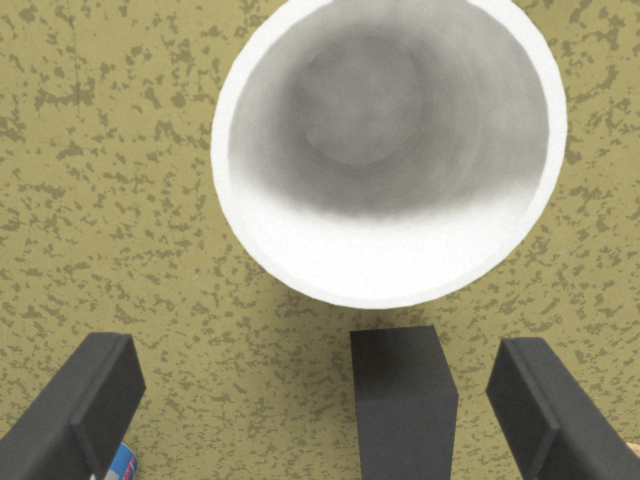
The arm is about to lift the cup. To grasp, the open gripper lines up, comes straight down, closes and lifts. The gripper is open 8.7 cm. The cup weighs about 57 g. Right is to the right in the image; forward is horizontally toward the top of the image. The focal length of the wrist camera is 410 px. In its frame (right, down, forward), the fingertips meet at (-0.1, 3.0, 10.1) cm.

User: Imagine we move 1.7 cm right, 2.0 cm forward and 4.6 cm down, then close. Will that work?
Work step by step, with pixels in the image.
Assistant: Open fingertips: (234, 207) and (505, 211)
Their height above the table: 4.6 cm
Way in: clear.
The fingers overlap it by 3.2 cm from their tips.
Width at the pads: 6.7 cm
Once gripped, the pads press on it about 30° from head-on.
Weight: about 57 g
Center of mass: (367, 125), 2.6 cm horizontally from the middle of where it's gripped
The pads can hold that.
Answer: Yes.

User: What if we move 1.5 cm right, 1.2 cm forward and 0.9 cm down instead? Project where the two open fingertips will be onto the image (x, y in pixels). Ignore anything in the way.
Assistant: (202, 300) and (548, 304)

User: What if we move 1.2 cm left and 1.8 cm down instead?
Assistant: (123, 314) and (428, 317)

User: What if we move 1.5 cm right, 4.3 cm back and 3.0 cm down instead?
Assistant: (238, 384) and (479, 387)

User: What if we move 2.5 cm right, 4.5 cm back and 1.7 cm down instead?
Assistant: (262, 422) and (520, 424)

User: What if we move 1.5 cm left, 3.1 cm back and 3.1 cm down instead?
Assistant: (151, 360) and (399, 363)

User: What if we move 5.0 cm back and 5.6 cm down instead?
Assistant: (216, 348) and (420, 350)

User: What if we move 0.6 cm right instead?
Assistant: (162, 361) and (514, 365)
